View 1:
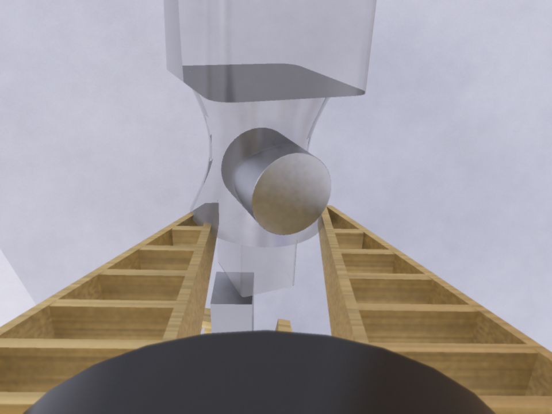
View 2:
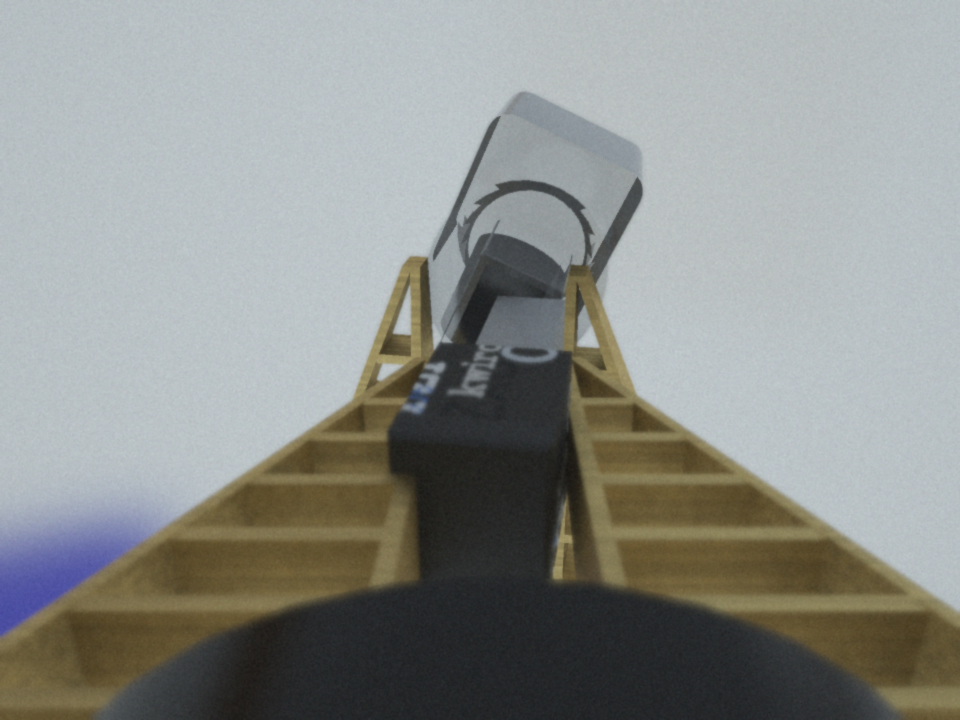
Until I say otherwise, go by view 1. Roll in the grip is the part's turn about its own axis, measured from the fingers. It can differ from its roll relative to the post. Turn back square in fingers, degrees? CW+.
+24°

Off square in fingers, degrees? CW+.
-24°

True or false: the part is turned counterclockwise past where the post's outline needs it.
True

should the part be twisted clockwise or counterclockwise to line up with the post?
clockwise

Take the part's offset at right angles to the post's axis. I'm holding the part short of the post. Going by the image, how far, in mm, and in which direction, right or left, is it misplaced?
6.2 mm, right

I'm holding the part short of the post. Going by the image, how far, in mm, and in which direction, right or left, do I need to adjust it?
6.2 mm, left

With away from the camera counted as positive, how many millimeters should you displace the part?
-1.4 mm

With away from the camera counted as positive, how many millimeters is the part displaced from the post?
1.4 mm
